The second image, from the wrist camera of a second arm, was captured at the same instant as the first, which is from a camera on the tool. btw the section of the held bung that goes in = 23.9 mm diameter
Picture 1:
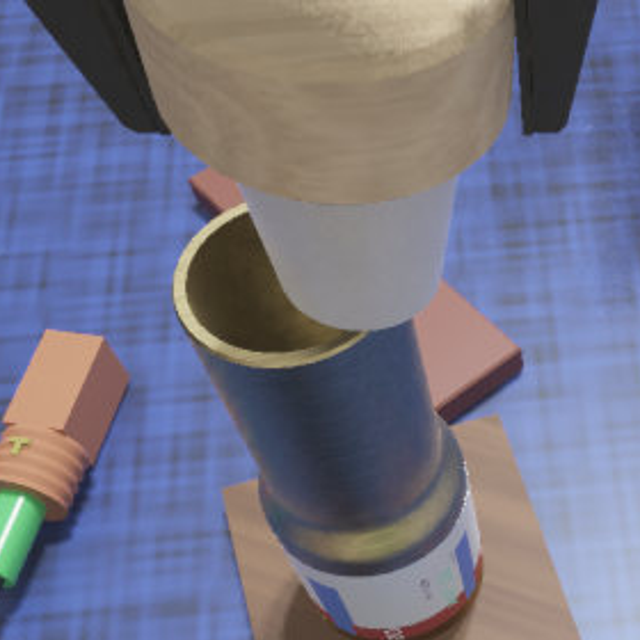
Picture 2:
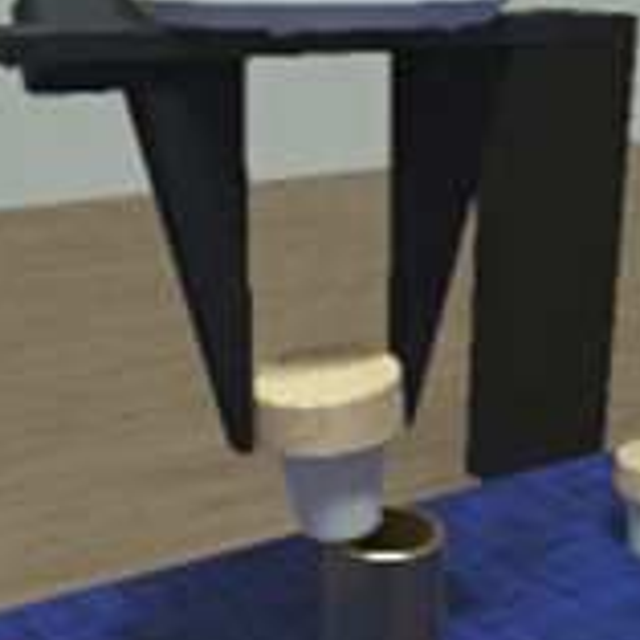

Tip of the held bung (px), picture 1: (360, 268)
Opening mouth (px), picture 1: (285, 274)
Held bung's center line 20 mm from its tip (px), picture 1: (341, 113)
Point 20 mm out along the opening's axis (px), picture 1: (229, 126)
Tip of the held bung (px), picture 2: (339, 519)
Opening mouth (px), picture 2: (384, 529)
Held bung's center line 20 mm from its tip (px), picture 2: (330, 439)
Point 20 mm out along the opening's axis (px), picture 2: (385, 448)
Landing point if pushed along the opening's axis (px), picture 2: (339, 533)
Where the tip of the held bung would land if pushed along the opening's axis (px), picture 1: (366, 290)
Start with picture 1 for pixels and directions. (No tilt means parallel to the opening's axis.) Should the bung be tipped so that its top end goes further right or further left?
left
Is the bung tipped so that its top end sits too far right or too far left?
right
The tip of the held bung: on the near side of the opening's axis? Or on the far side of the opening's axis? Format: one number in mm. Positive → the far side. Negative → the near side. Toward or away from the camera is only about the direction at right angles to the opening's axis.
-6
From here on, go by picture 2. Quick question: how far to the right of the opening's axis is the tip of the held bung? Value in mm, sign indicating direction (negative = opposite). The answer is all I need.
-10
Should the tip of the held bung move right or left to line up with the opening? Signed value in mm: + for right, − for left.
+10
